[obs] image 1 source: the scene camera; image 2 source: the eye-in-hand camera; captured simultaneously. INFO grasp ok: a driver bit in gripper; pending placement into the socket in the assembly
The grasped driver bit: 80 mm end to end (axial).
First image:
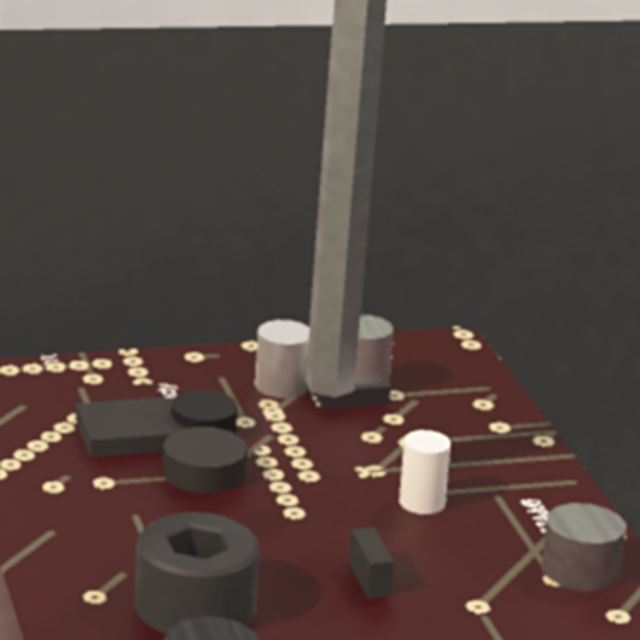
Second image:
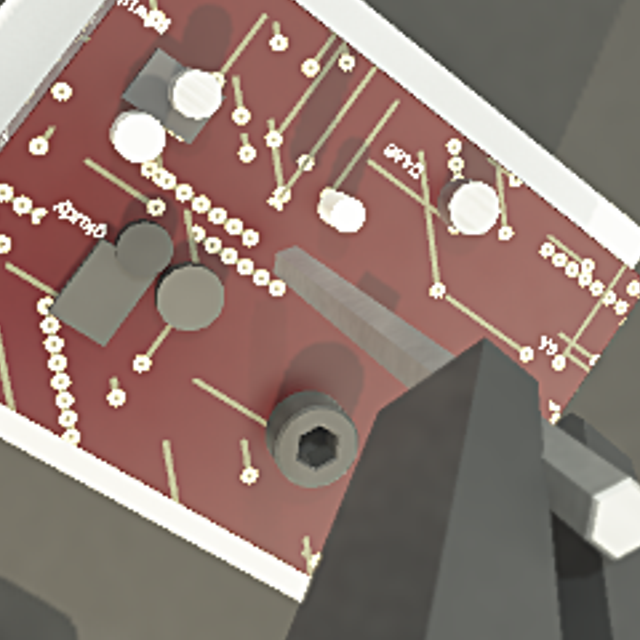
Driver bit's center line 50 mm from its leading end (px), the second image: [438, 378]
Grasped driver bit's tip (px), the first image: [329, 388]
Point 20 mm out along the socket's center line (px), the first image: [206, 333]
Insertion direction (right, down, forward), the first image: [0.01, 0.91, 0.40]
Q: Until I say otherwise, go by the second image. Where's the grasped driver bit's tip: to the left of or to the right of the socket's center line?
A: Left
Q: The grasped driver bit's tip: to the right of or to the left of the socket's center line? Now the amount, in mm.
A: Left, 3.7 mm
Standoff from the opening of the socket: 4.4 mm
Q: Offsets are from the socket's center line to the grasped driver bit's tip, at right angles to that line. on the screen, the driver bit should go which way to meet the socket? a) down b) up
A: a
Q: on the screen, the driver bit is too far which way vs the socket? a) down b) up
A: b
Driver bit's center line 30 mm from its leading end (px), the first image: [353, 84]
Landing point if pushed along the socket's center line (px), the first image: [326, 429]
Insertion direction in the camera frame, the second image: [-0.39, -0.13, 0.91]
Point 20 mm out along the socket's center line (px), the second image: [363, 509]
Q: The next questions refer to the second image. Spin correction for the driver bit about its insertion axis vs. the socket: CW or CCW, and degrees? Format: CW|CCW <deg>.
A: CCW 4
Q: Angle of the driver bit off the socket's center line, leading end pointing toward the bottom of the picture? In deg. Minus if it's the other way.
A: 1
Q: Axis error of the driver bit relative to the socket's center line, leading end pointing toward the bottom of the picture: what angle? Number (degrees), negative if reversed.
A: 1
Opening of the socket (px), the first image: [197, 540]
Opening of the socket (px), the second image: [318, 447]
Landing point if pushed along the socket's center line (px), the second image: [283, 257]
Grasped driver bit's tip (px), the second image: [291, 264]
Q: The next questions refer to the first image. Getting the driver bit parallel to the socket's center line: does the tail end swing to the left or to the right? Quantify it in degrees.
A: Left, 1°
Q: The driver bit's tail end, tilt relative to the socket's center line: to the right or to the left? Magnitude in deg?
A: Right, 1°
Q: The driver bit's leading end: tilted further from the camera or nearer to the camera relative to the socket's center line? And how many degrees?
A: 0°
